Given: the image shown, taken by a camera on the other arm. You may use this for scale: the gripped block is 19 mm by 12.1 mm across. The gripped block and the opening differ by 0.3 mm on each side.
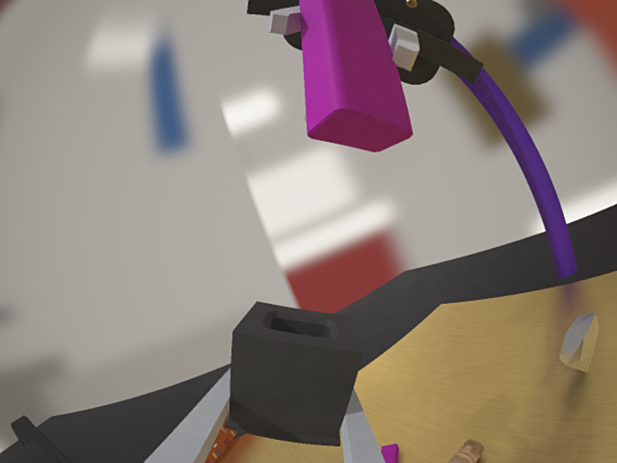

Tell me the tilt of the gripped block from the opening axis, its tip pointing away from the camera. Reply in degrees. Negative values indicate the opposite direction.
-4
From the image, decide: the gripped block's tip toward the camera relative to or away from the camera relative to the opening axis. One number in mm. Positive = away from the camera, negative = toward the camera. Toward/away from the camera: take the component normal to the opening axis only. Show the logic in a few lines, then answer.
Tip at (362, 135), opening at (301, 323)
Gap along the axis ≈ 49.5 mm
Pushed straight in, it lands at (321, 380)
Its miss has a component of 50.7 px toward the camera
Scale that way ≈ 1.7 px/mm
Offset = 50.7 / 1.7 = 29.8 mm
Answer: -29.8
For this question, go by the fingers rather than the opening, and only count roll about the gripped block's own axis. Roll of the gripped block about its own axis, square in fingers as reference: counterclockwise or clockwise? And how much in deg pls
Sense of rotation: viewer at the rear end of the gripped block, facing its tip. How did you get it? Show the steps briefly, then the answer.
Across its tip, its midline runs from (319, 124) to (395, 145)
Square in the fingers, that would run from (312, 135) to (408, 137)
So it's rolled about 28° counterclockwise
Answer: counterclockwise, 28°
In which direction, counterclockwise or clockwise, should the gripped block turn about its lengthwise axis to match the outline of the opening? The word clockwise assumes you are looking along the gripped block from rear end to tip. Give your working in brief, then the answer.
Across its tip, its midline runs from (319, 124) to (395, 145)
Matched to the opening, that would run from (312, 136) to (408, 136)
So it's rolled about 30° counterclockwise
Answer: clockwise
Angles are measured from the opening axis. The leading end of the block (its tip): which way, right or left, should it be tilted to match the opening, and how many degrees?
Left, 12°
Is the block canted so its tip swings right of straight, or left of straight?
Right
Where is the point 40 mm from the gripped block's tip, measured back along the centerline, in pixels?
(339, 11)
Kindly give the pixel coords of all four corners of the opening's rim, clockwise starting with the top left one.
(274, 312), (330, 320), (332, 336), (266, 325)
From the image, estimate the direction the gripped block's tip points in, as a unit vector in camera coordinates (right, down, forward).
[0.05, 1.00, -0.07]
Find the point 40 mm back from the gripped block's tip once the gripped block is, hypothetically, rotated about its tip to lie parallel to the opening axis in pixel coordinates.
(372, 5)
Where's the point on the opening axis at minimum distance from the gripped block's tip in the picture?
(325, 167)
